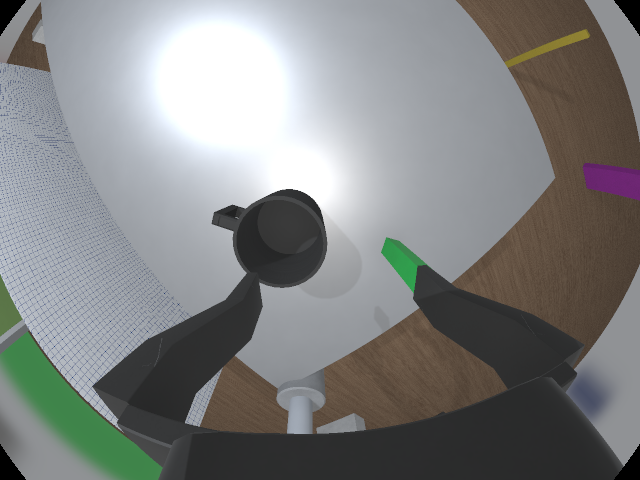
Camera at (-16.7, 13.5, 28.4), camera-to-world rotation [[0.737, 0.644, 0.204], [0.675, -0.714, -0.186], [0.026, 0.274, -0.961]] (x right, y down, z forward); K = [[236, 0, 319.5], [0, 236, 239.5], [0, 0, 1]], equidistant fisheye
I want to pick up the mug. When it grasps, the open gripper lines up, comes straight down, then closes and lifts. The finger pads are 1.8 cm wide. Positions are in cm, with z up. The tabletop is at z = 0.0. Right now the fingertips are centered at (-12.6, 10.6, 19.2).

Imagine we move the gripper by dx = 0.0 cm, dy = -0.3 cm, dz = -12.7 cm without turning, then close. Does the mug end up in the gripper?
Yes
